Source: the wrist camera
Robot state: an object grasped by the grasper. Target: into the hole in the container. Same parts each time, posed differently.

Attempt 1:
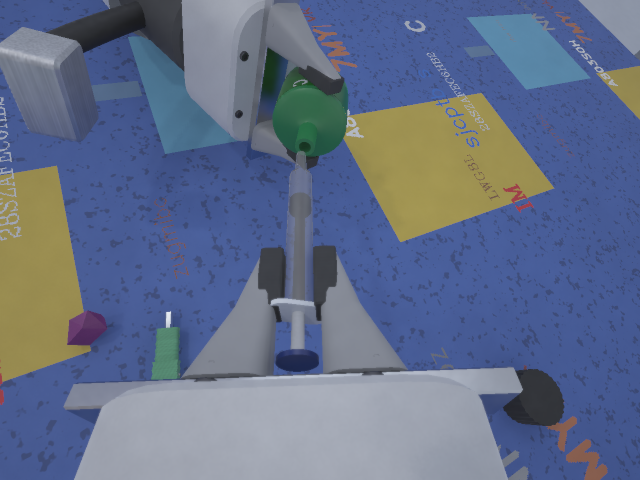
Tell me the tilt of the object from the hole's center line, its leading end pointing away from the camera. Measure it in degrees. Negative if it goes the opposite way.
3
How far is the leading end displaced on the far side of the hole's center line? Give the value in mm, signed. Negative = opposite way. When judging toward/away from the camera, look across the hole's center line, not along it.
-3.5
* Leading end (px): (301, 154)
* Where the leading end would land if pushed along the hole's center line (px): (304, 140)

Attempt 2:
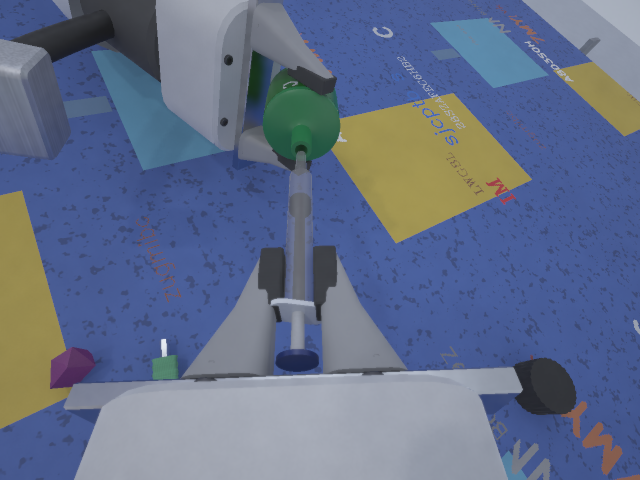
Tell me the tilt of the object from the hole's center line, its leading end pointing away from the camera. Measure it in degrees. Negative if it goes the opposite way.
0
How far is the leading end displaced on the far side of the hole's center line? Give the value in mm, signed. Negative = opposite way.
0.0
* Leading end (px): (301, 154)
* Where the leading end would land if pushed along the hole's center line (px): (301, 150)

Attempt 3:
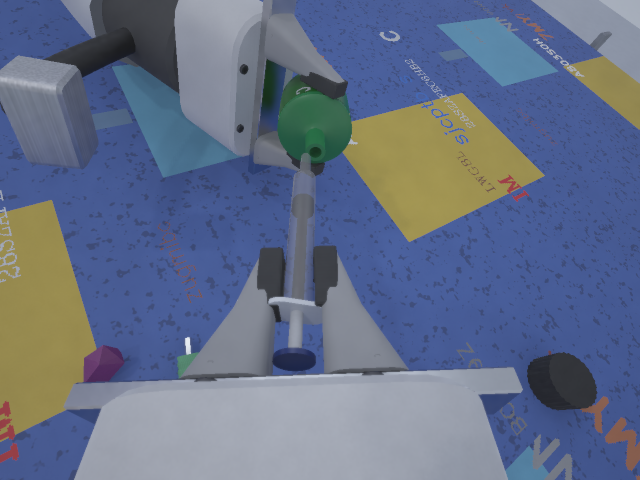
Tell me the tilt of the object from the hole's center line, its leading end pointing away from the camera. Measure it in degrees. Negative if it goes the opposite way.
0
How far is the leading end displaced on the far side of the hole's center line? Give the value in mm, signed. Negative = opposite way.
-2.9
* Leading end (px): (305, 156)
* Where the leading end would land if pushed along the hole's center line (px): (306, 147)

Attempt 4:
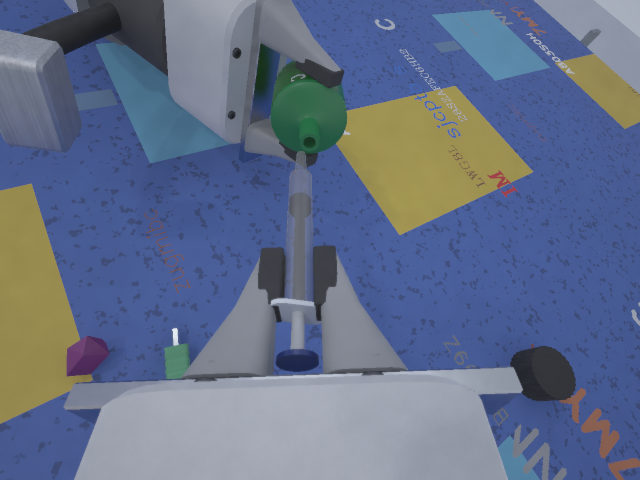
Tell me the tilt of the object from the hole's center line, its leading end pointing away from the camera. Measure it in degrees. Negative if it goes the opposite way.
1
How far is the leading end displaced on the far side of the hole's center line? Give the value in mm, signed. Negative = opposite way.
1.0
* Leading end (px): (301, 154)
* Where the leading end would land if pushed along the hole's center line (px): (301, 144)

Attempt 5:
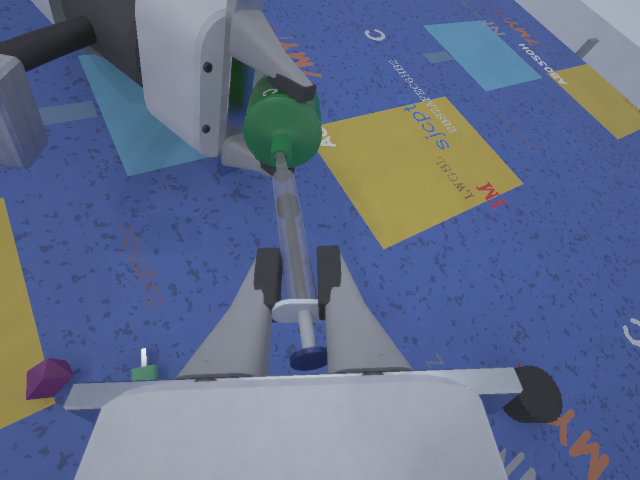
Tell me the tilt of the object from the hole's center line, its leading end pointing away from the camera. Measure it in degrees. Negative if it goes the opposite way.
1
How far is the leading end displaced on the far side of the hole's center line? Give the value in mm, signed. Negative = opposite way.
-1.7
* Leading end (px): (280, 156)
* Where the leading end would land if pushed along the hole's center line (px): (280, 155)

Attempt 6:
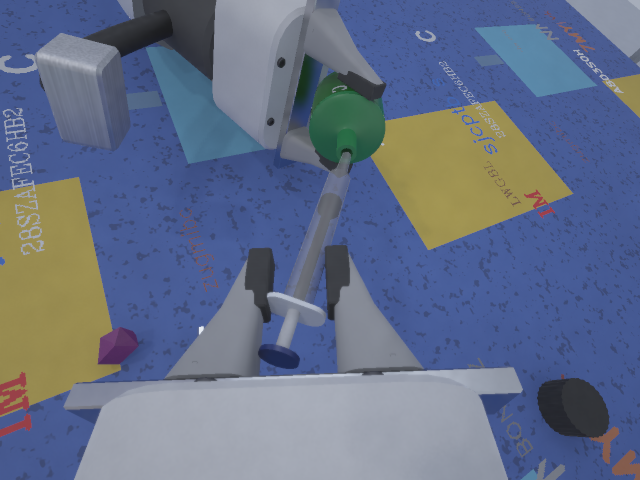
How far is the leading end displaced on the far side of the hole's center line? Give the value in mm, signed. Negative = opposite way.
-3.6
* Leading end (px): (346, 155)
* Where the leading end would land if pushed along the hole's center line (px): (346, 147)

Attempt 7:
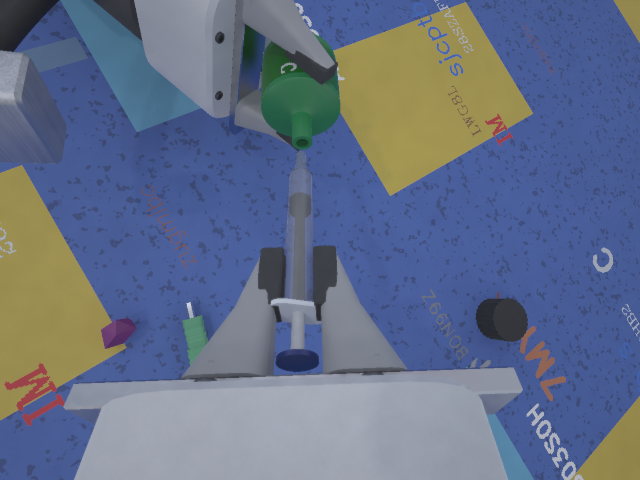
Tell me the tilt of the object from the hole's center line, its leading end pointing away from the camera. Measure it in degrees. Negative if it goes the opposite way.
19
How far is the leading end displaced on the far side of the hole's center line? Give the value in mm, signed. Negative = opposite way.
-1.7
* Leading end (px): (301, 154)
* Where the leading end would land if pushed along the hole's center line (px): (300, 140)

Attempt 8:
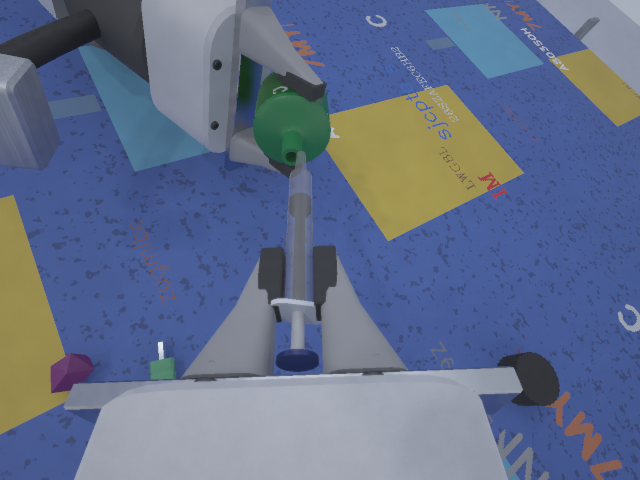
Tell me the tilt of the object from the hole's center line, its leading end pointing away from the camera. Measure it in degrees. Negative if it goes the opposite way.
3
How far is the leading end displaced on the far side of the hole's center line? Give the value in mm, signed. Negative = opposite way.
-3.2
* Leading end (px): (301, 154)
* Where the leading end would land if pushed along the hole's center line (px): (301, 151)
